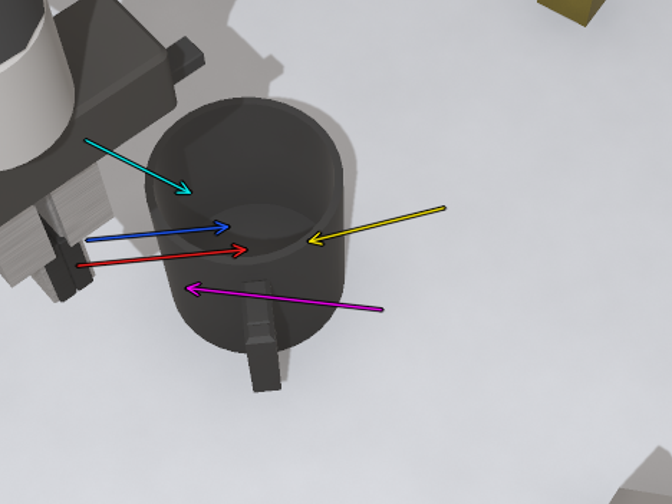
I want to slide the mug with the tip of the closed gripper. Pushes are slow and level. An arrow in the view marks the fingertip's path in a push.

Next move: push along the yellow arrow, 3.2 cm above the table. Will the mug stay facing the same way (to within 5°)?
Yes.
